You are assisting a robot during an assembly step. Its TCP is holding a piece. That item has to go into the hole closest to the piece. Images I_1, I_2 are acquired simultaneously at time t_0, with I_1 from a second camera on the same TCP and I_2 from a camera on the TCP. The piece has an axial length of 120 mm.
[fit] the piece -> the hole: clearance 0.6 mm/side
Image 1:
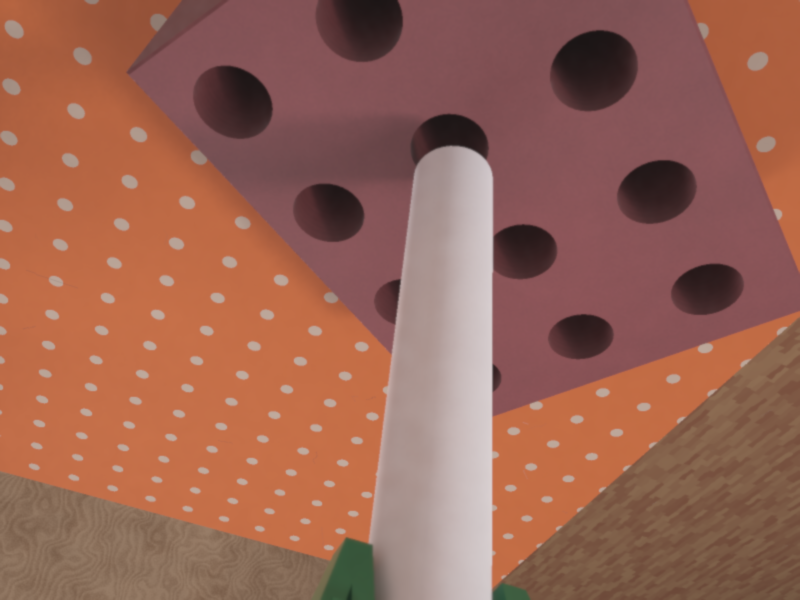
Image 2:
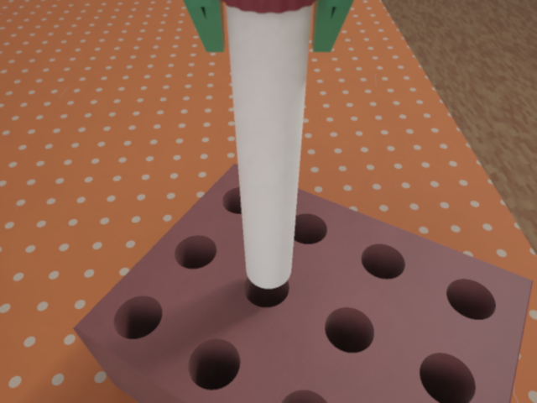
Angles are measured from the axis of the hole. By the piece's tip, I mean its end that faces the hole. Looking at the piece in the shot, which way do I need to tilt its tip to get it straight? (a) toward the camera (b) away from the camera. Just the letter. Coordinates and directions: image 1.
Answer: b

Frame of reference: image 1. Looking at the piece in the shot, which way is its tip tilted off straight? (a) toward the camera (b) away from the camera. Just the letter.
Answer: a

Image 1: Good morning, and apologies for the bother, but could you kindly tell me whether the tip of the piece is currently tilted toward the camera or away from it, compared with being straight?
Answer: Toward

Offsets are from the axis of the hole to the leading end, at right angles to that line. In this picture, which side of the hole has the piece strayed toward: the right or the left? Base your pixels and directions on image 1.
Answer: It has strayed toward the right.

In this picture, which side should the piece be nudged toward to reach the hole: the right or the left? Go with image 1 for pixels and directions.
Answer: It should be nudged toward the left.

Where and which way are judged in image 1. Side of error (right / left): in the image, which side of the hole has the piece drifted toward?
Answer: Right
